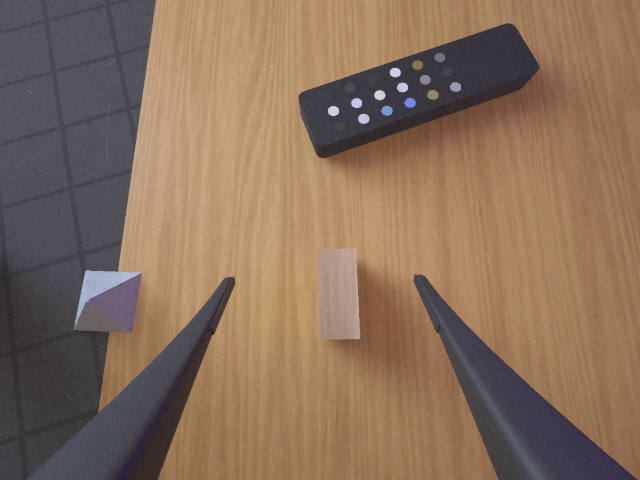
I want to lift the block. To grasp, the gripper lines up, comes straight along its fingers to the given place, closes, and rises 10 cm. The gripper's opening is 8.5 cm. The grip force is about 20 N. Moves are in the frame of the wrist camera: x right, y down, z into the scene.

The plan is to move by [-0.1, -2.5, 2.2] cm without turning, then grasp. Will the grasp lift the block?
No.

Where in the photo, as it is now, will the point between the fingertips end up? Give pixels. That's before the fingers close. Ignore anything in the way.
[322, 227]

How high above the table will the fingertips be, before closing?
2.9 cm

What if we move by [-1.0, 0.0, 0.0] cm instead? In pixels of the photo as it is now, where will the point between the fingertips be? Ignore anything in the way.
[302, 278]

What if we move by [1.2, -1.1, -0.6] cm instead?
[351, 257]

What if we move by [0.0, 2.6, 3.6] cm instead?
[323, 314]

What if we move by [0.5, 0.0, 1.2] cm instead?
[334, 275]

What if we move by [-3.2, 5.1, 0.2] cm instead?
[256, 385]

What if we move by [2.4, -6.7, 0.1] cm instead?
[374, 138]
